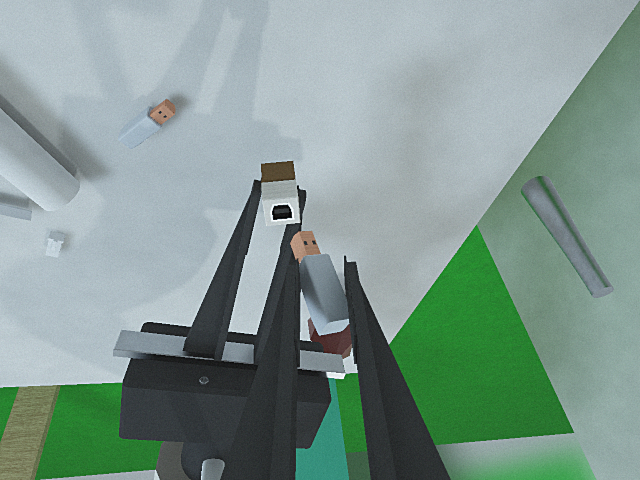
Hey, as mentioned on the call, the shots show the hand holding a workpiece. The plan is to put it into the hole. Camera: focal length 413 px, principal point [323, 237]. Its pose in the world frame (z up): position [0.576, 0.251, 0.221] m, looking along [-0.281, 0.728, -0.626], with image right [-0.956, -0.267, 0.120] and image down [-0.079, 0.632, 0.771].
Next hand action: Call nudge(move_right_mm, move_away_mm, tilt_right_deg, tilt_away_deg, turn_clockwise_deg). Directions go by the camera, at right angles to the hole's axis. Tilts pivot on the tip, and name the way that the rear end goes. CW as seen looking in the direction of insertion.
nudge(-7.1, 4.3, -11, -16, -19)

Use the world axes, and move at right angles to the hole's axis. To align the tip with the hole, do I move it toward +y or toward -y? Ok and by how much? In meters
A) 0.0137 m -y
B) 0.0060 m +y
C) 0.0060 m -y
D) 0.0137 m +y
B

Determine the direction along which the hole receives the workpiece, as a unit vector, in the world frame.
[-0.04, 0.16, -0.99]

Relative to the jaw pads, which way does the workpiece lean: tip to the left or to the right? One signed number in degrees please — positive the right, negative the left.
-16

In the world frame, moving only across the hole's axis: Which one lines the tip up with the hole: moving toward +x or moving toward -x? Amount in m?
0.0057 m +x

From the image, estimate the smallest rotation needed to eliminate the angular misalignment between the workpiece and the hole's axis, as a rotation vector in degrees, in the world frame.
[12, 15, 2]

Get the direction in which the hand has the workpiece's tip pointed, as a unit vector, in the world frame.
[0.23, -0.05, -0.97]

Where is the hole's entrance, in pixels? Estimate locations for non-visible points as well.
[281, 212]

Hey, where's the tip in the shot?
[302, 236]

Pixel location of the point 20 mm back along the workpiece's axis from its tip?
[318, 281]

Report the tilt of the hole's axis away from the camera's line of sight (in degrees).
38

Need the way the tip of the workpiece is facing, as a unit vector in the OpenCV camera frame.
[-0.32, -0.80, 0.51]

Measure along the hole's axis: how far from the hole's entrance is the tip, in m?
0.0221 m

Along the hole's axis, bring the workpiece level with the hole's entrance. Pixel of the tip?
[297, 202]

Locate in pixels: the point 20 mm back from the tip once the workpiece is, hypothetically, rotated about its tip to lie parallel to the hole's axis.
[307, 274]
